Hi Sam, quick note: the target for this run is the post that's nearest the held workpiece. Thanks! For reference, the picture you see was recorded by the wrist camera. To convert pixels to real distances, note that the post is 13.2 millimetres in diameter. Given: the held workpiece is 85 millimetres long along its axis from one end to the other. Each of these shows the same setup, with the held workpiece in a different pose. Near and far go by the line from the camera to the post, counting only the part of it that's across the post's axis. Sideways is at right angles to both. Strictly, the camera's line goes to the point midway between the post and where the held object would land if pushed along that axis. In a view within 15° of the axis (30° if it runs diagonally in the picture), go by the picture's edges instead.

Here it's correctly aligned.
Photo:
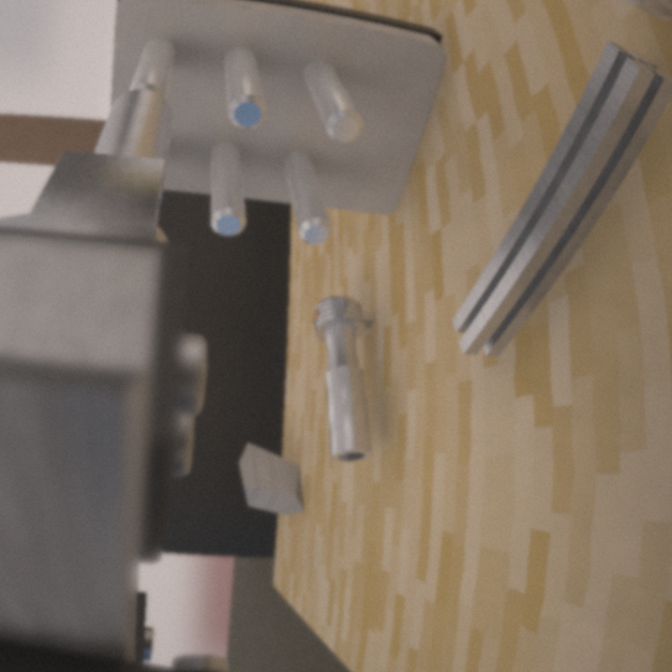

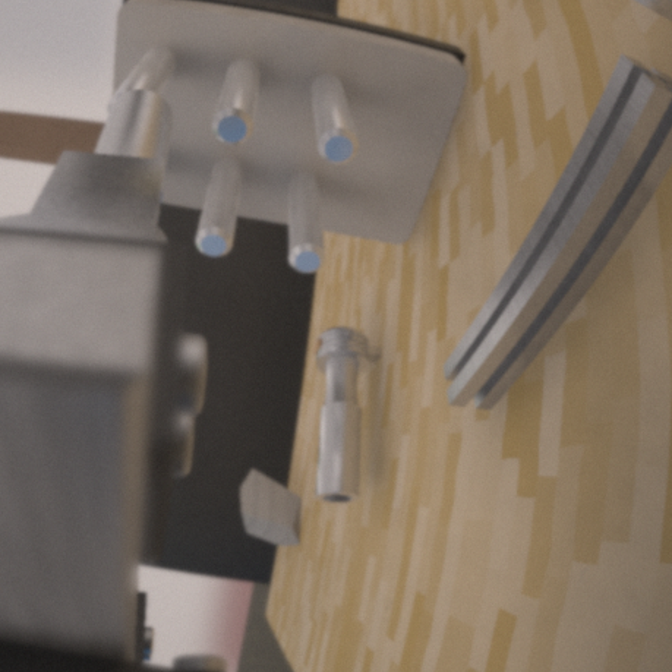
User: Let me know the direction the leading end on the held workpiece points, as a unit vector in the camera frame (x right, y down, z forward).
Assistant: [0.00, -0.64, 0.77]
